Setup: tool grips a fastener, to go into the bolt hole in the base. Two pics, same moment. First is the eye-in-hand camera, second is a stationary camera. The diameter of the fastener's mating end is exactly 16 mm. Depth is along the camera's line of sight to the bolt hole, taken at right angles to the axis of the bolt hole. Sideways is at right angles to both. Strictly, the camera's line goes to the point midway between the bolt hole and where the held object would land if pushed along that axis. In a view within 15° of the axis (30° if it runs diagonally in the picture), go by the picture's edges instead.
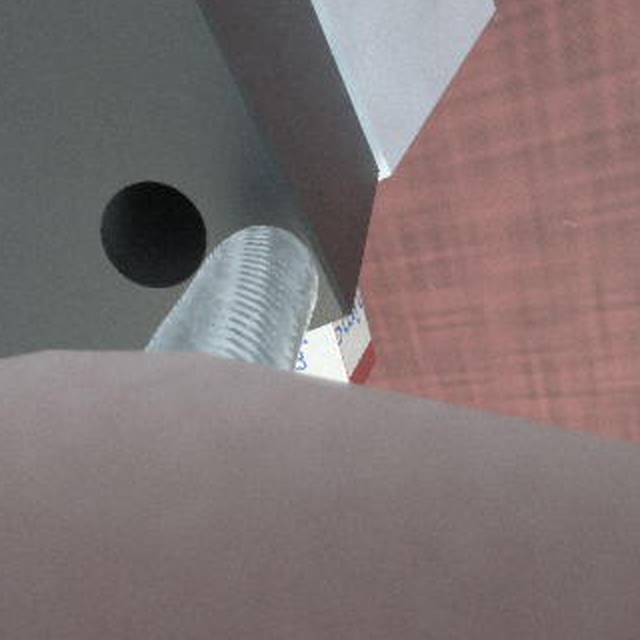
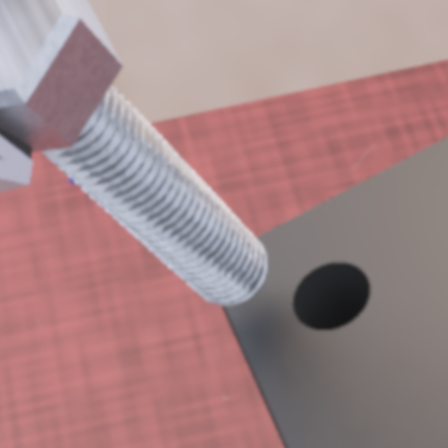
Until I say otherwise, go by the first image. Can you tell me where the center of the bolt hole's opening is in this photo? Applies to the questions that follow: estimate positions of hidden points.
(153, 237)

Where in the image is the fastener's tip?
(261, 283)

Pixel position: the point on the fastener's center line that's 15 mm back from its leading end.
(244, 317)

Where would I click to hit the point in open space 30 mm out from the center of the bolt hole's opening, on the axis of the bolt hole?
(94, 342)

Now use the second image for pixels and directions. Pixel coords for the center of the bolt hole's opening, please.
(331, 295)

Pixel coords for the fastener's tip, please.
(233, 271)

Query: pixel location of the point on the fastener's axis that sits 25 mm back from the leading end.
(181, 220)

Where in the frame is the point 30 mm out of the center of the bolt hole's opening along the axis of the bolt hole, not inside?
(284, 208)

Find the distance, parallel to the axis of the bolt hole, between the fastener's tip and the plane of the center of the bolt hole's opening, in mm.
9.7 mm

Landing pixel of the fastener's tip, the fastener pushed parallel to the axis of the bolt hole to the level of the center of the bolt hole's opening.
(249, 297)

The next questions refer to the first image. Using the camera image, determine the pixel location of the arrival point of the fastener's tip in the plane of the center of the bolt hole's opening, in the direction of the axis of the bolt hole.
(272, 250)

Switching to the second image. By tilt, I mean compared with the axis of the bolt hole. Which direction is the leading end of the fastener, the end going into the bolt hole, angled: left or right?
right

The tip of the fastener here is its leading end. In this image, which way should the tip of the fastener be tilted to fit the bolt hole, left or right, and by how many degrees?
Left, 7 degrees

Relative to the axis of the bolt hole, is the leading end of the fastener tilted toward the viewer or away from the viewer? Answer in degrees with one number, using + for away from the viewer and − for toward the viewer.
9

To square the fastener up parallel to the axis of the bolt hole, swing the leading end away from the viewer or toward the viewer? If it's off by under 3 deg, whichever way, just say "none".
toward

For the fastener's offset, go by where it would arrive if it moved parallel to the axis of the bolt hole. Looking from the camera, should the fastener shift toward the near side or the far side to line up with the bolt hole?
Near side

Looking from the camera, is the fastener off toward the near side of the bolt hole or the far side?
Far side

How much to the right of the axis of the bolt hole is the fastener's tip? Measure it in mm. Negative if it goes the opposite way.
-14.6
